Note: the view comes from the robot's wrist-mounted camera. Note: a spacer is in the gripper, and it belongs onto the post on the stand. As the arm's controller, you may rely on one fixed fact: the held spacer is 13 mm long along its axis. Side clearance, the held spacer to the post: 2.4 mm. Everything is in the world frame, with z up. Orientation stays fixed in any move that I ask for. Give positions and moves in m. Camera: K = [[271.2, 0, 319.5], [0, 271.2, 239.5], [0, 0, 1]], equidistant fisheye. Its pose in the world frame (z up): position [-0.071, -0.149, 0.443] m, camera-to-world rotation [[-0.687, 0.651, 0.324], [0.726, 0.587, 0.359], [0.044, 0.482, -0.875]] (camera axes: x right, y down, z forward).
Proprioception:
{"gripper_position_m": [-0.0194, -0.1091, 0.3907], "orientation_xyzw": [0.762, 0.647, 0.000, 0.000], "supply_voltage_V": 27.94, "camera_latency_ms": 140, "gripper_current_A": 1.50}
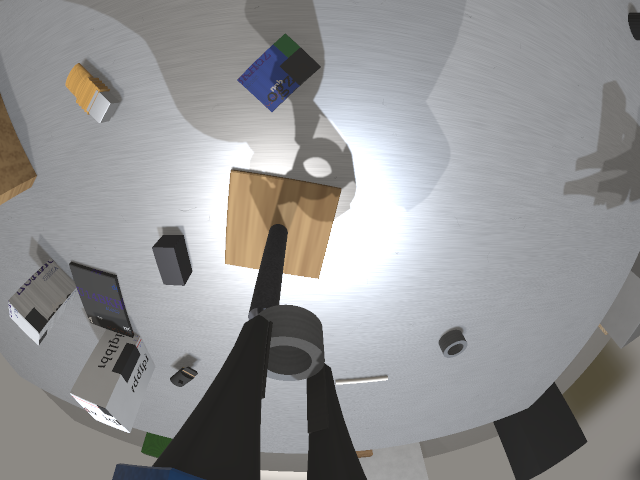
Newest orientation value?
[0.762, 0.647, 0.000, 0.000]
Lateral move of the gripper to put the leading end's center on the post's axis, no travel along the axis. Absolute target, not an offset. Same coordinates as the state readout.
[-0.0127, -0.1153, 0.3907]
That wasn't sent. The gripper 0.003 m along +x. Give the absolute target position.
[-0.0164, -0.1091, 0.3907]
